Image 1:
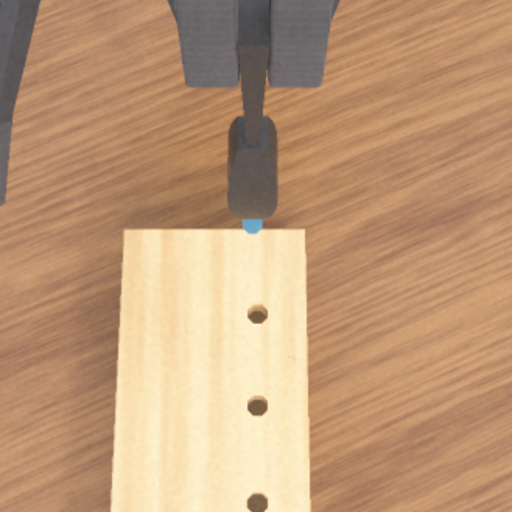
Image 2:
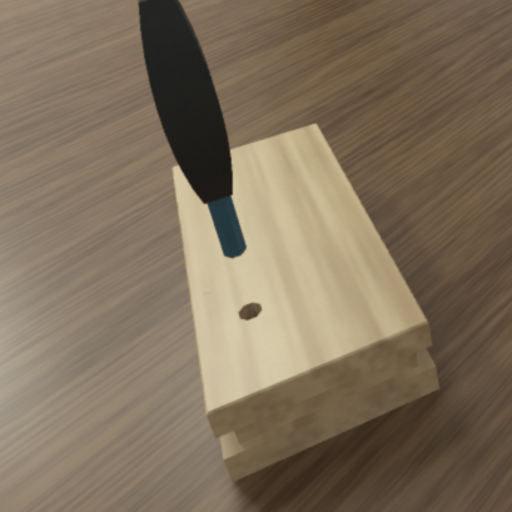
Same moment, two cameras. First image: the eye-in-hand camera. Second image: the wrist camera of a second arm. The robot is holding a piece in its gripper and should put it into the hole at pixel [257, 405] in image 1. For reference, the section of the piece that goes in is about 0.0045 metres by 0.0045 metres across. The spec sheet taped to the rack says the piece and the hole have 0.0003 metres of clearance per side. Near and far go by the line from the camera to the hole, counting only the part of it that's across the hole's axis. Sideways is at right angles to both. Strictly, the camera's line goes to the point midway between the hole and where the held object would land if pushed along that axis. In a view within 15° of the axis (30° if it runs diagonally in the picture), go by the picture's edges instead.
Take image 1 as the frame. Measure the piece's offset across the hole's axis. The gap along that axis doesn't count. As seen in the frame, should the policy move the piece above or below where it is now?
Below
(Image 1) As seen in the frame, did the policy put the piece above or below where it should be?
Above
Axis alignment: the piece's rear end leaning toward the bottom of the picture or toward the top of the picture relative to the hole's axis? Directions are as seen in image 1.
Down
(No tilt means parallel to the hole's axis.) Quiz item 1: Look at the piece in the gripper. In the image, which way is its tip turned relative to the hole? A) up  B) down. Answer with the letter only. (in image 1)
A
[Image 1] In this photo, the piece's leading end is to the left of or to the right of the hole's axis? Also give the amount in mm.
Left, 1.3 mm
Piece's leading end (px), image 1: (252, 225)
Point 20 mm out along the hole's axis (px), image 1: (257, 391)
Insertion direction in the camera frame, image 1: [0.00, 0.33, 0.95]
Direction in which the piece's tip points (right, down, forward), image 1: [0.00, 0.30, 0.96]
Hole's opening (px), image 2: (235, 251)
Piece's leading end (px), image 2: (235, 249)
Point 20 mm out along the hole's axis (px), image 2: (215, 188)
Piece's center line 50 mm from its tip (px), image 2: (160, 11)
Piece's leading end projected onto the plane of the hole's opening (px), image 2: (266, 352)
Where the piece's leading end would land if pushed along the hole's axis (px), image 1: (252, 262)
